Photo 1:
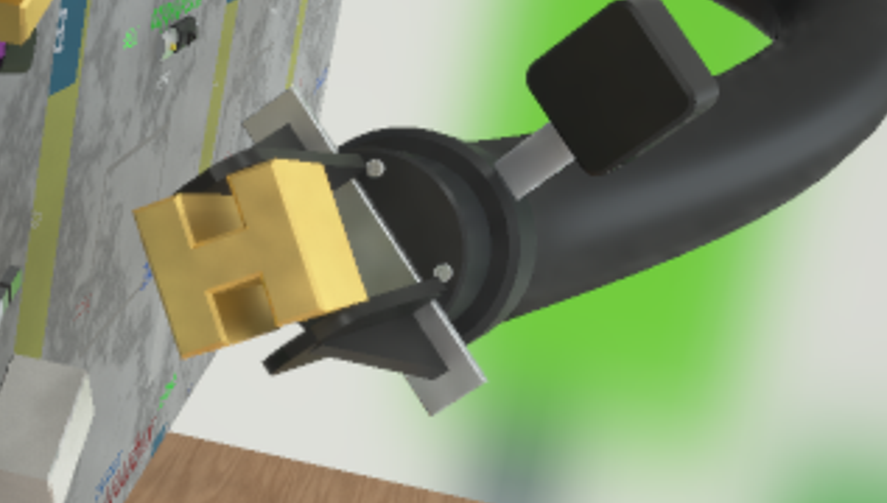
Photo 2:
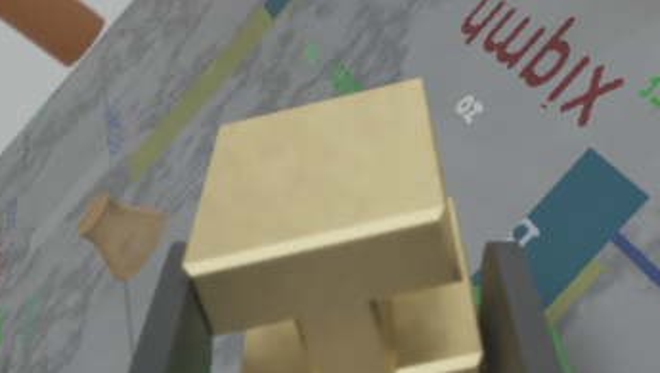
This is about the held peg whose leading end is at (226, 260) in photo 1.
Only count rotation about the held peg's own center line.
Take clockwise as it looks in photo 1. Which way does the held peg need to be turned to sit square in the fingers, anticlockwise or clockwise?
Anticlockwise
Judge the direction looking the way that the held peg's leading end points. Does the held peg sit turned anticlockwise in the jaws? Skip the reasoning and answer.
Yes
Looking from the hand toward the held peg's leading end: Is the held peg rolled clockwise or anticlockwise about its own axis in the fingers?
Anticlockwise
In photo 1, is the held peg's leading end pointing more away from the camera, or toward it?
Toward
